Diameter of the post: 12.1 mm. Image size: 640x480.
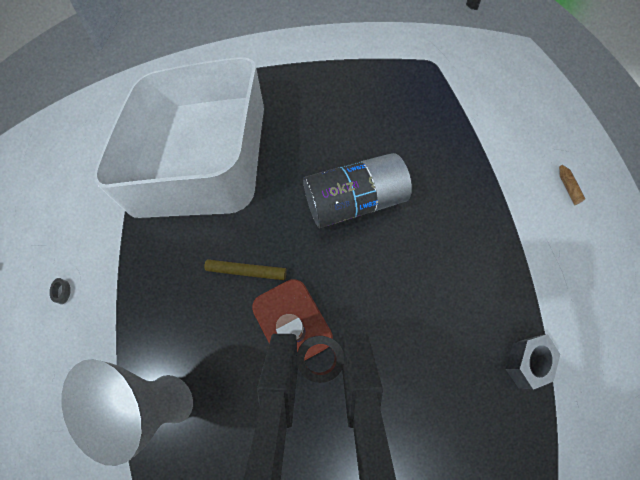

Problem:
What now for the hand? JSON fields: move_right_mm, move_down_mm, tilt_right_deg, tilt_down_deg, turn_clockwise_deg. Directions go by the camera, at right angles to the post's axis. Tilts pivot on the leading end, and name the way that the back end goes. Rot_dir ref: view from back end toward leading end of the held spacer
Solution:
{"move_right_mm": -13.9, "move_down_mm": -14.0, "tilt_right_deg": -4, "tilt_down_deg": -6, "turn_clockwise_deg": 0}
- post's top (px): x=288, y=326
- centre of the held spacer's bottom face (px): x=319, y=357
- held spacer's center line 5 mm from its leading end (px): x=320, y=359
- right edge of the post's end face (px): x=302, y=326
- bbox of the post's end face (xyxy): [275, 313, 302, 339]
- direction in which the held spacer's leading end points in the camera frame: [-0.07, 0.27, 0.96]
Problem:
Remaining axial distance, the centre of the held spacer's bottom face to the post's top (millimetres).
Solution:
Hard to tell from nearly end-on: roughly 2 to 17 mm. A look from the side would settle it.
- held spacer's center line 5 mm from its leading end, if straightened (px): x=319, y=357
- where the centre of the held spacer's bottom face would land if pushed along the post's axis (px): x=319, y=357
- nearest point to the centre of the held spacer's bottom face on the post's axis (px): x=288, y=325
